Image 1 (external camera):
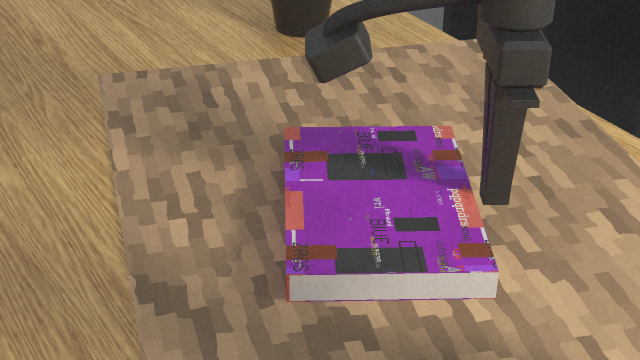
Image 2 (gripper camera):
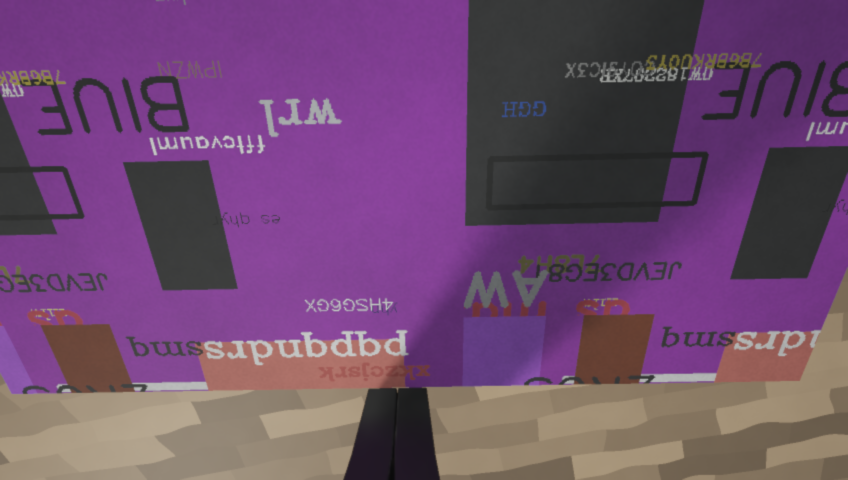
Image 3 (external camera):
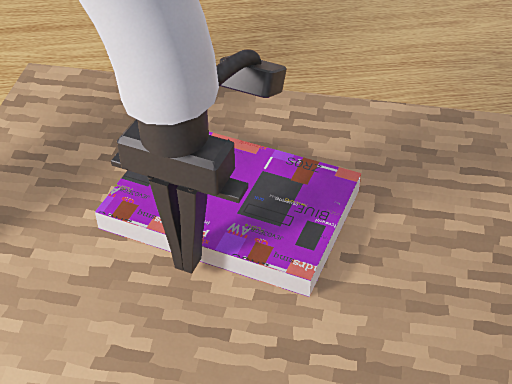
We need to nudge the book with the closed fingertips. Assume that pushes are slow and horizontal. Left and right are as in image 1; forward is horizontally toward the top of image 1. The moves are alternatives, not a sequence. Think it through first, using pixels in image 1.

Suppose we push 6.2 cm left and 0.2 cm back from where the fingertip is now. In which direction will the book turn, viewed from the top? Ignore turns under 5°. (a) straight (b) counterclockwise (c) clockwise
Center of mass: (378, 203)
Path: (493, 199) to (411, 200)
Looking along the push, its line passes 0.2 cm left of the center of mass.
That leaves almost no lever to turn it.
Answer: a

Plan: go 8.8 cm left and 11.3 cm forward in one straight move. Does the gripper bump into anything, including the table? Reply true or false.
Path of the gripper's tip: (493, 199) to (368, 127)
Height above the table: 1.5 cm to 1.5 cm
After 1.2 cm, a finger hits the book at (468, 178).
Answer: true

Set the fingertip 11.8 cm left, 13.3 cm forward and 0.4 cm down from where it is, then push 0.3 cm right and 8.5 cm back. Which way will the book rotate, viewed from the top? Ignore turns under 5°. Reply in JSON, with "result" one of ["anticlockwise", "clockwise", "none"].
Center of mass: (378, 203)
Path: (333, 120) to (339, 169)
Looking along the push, its line passes 2.7 cm right of the center of mass.
Pushing on the right turns it counterclockwise.
Answer: {"result": "anticlockwise"}

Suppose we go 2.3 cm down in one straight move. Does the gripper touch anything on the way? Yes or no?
Path of the gripper's tip: (493, 199) to (490, 224)
Height above the table: 1.5 cm to -0.8 cm
After 1.6 cm, a finger hits the table at (479, 216).
Answer: Yes

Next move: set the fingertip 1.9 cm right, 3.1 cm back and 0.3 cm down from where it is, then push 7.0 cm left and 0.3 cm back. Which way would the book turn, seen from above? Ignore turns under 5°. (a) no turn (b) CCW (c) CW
Center of mass: (378, 203)
Path: (526, 225) to (429, 227)
Looking along the push, its line passes 3.4 cm left of the center of mass.
Pushing on the left turns it clockwise.
Answer: c
